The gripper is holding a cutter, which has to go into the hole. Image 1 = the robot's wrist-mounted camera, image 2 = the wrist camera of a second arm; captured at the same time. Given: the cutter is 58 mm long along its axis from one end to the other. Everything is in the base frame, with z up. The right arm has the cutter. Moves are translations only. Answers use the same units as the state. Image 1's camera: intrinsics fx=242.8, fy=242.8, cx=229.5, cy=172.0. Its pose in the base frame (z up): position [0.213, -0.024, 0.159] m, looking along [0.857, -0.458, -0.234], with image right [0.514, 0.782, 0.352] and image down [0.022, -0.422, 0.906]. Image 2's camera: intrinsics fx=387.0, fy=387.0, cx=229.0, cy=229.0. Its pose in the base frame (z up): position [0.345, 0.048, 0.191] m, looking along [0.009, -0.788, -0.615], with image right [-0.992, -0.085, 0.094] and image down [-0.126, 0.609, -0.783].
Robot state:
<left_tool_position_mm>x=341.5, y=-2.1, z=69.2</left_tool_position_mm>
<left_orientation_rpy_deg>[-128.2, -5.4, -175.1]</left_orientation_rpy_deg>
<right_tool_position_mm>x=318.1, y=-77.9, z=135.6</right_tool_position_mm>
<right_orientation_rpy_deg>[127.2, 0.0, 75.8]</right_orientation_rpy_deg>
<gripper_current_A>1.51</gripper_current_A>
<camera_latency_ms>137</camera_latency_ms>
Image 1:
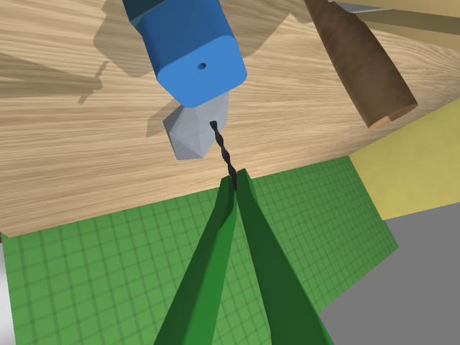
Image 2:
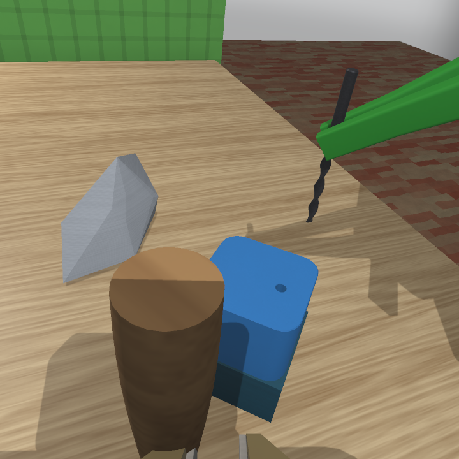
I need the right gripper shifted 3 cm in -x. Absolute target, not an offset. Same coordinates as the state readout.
x=288.1, y=-77.9, z=135.6
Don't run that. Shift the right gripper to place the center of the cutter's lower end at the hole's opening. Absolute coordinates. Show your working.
Now at x=318.1, y=-77.9, z=135.6
Move by x=5.0, y=3.7, z=-35.3
x: 318.1 + 5.0 = 323.1
y: -77.9 + 3.7 = -74.2
z: 135.6 - 35.3 = 100.3
Final answer: x=323.1, y=-74.2, z=100.3
